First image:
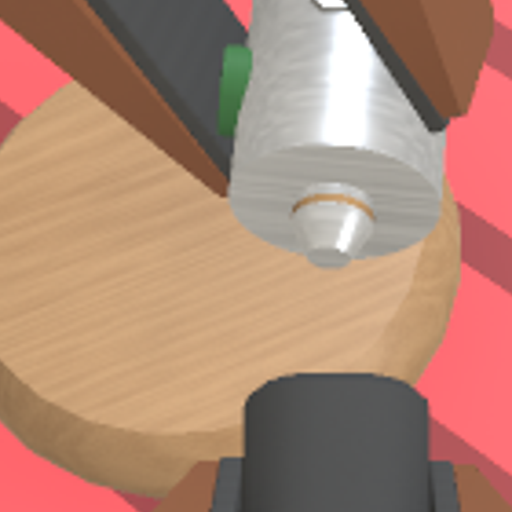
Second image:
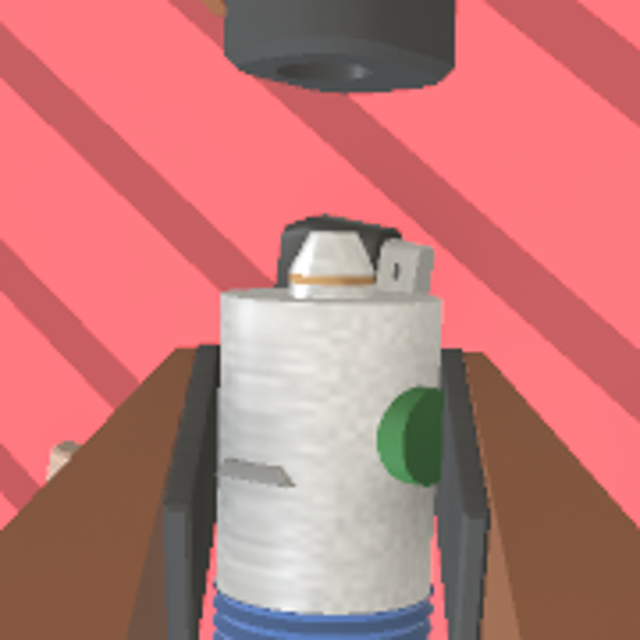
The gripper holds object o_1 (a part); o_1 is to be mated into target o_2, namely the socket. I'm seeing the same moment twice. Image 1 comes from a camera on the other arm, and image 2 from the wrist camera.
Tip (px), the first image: (328, 258)
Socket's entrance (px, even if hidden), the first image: (342, 403)
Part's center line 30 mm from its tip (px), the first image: (350, 33)
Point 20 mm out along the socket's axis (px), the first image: (345, 232)
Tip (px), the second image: (333, 232)
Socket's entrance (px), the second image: (322, 72)
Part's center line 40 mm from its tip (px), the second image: (322, 597)
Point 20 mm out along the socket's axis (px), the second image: (318, 260)
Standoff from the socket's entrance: 17.1 mm
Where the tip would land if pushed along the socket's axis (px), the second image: (337, 70)
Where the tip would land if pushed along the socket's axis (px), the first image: (325, 404)
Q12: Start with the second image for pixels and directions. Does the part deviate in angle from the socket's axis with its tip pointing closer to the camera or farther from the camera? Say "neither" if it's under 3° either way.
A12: Closer
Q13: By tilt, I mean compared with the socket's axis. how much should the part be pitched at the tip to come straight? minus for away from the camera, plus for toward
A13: -6.0°
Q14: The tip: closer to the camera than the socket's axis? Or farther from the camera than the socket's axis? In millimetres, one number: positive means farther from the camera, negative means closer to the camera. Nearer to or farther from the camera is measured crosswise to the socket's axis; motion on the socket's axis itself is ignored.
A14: -0.8
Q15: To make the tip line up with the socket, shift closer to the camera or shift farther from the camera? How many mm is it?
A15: Farther, 0.8 mm
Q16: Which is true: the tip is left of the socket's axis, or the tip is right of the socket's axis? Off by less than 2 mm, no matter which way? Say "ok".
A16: ok
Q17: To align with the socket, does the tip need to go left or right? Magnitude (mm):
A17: Left, 1.5 mm
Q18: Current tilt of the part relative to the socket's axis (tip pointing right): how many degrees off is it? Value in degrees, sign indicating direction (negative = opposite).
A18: 0.4
